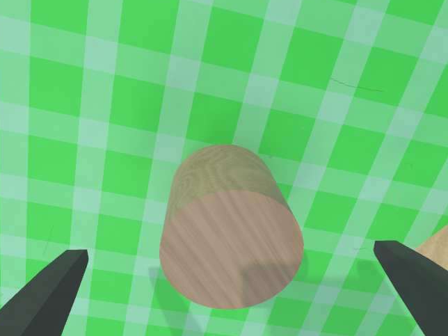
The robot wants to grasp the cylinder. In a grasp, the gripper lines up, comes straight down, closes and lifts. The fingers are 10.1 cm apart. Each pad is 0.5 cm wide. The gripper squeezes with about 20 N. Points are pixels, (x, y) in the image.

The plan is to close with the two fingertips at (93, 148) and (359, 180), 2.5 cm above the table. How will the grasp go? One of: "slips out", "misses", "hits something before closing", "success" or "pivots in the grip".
slips out
